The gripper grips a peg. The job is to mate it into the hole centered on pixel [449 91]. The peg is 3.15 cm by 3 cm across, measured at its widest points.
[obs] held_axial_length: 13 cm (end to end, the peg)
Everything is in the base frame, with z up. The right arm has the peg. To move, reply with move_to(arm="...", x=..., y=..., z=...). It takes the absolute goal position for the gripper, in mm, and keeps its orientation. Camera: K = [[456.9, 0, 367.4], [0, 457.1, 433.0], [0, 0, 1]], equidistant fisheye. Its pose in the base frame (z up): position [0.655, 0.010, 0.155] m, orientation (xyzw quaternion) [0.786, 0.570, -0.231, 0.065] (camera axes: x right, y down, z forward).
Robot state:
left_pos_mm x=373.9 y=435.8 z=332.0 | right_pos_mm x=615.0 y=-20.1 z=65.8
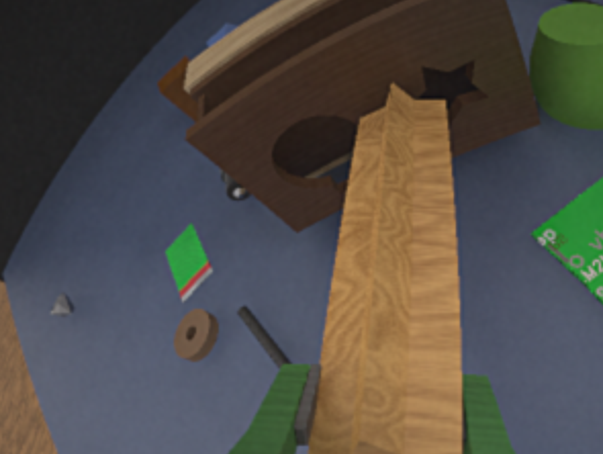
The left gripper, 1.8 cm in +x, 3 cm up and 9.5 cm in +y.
move_to(arm="left", x=391.9, y=530.8, z=362.0)
